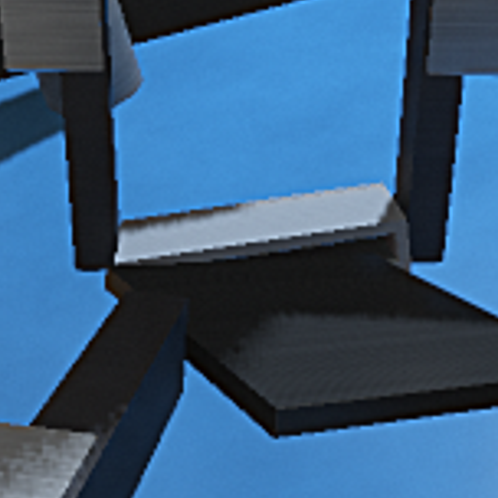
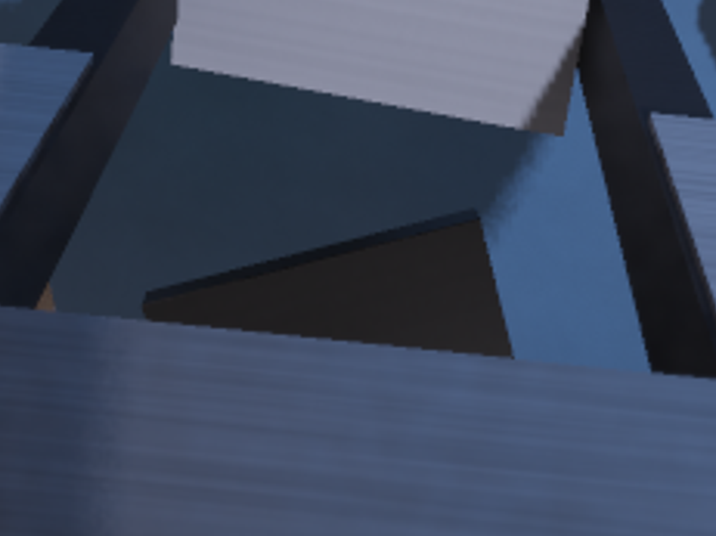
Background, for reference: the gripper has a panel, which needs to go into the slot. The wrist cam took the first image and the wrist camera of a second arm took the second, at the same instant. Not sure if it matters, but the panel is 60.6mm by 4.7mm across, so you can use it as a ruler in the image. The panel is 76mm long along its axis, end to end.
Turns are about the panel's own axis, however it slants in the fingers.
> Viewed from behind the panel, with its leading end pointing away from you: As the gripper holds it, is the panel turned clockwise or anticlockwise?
anticlockwise
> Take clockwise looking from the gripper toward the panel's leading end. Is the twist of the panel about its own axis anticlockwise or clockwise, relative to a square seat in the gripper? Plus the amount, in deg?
2° anticlockwise
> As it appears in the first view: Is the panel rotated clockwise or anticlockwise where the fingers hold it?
anticlockwise
